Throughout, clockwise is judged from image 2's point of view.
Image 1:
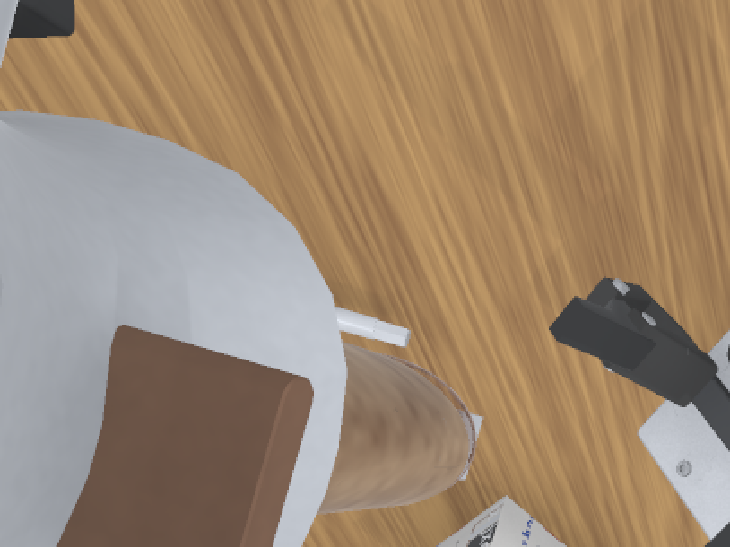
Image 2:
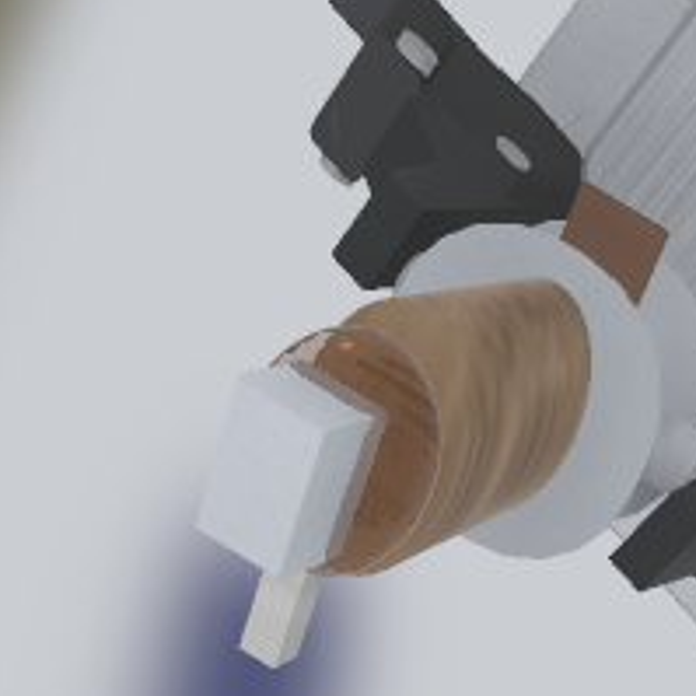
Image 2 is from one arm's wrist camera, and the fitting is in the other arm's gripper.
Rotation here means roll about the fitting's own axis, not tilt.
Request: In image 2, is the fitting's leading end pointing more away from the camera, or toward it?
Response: Toward
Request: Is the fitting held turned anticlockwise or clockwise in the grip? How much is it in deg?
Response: Anticlockwise, 17°
